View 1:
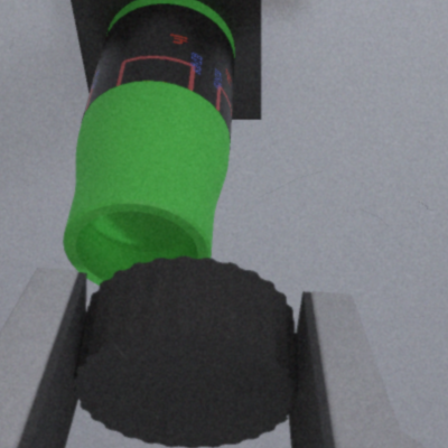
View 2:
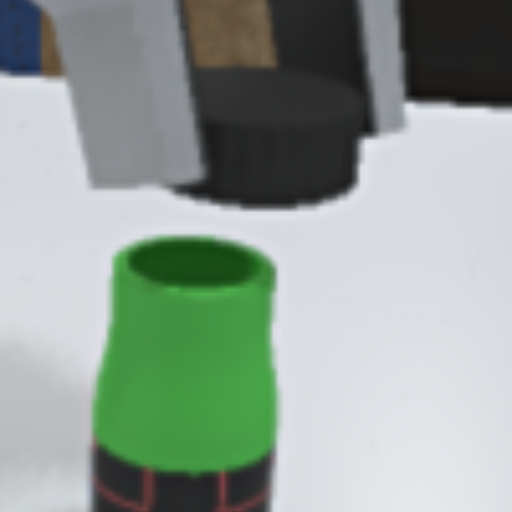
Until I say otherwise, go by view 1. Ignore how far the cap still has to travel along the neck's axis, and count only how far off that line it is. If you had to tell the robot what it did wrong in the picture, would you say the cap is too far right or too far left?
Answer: I'd say it's too far right.
